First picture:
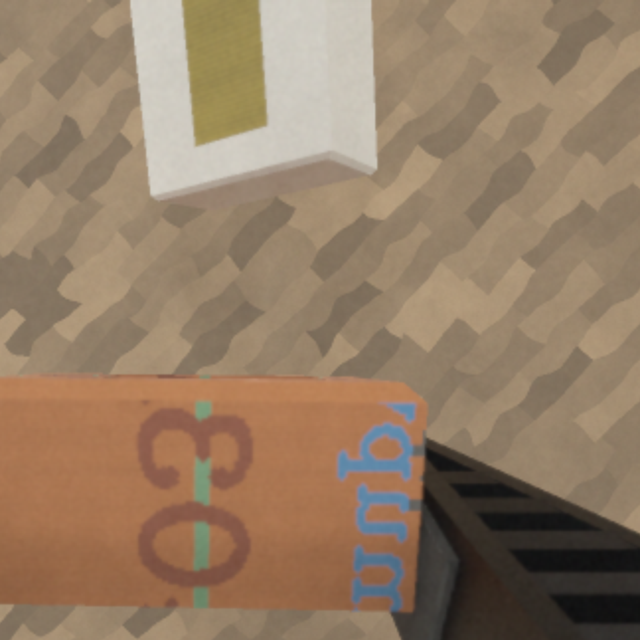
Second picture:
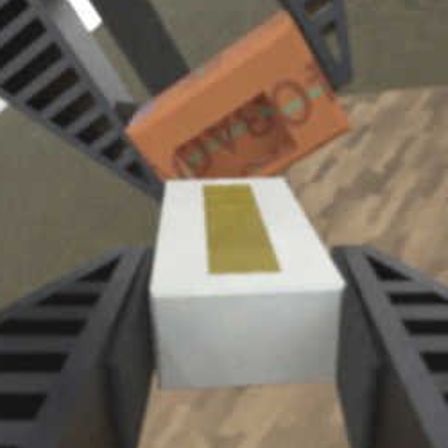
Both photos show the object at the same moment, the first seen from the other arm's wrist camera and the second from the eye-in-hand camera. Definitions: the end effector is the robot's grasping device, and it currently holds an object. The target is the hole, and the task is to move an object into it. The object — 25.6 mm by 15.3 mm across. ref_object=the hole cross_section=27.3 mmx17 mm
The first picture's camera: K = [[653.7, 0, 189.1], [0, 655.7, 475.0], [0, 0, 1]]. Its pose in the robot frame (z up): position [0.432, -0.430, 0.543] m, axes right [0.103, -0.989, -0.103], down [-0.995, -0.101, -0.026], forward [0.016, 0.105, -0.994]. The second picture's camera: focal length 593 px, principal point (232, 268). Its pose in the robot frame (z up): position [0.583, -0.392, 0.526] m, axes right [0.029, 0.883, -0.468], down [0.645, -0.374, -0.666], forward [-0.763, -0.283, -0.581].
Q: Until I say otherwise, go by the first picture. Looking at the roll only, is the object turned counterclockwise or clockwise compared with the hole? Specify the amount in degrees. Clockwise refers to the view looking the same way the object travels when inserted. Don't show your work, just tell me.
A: Clockwise, 33 degrees

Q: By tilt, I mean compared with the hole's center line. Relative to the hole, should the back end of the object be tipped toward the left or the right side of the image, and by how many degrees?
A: Toward the right side, 6 degrees

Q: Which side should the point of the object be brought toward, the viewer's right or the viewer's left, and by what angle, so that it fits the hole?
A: The viewer's left, 6°

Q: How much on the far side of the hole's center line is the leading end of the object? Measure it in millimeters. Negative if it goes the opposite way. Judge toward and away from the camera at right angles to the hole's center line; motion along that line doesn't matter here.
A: 4.9

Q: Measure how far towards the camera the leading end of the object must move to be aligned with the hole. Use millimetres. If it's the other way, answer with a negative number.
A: 4.9

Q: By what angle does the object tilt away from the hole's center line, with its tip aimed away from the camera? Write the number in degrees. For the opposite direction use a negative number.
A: 3

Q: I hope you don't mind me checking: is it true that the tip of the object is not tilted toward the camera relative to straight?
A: Yes

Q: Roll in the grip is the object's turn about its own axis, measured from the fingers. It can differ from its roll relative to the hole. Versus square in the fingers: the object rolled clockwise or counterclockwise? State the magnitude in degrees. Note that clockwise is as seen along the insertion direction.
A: 0 degrees
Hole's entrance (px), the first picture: (214, 376)
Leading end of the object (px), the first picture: (262, 188)
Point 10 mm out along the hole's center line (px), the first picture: (215, 298)
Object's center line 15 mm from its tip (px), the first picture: (253, 62)
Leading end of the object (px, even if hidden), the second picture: (225, 211)
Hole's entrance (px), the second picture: (236, 148)
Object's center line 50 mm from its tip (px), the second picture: (243, 310)
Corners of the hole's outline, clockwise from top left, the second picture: (173, 149), (264, 90), (298, 147), (211, 201)
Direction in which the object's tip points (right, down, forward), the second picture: [-0.07, -0.38, 0.92]
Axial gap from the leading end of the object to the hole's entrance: 24.5 mm
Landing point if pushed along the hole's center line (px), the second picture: (226, 175)
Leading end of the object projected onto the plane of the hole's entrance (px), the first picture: (257, 376)

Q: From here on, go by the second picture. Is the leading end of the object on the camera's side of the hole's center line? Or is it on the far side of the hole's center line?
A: Far side

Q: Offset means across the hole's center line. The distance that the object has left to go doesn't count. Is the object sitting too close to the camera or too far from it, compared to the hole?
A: Too far
